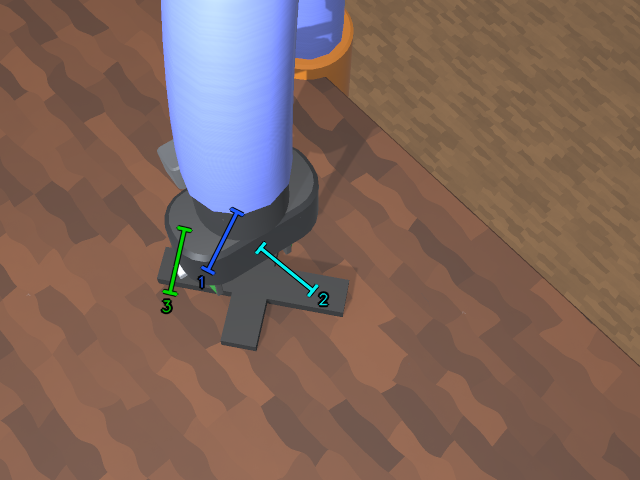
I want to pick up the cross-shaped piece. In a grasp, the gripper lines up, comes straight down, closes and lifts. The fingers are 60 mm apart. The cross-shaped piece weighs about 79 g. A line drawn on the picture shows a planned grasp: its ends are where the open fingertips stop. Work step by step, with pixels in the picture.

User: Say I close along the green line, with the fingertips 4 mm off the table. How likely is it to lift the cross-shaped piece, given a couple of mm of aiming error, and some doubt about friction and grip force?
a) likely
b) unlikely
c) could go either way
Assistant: Open fingertips: (170, 292) and (184, 229)
Way in: clear.
The fingers overlap it by 8 mm from their tips.
Width at the pads: 30 mm
Once gripped, the pads press on it about 5° from head-on.
Weight: about 79 g
Center of mass: (253, 281), 69 mm horizontally from the middle of where it's gripped
The pads can hold that.
Answer: a
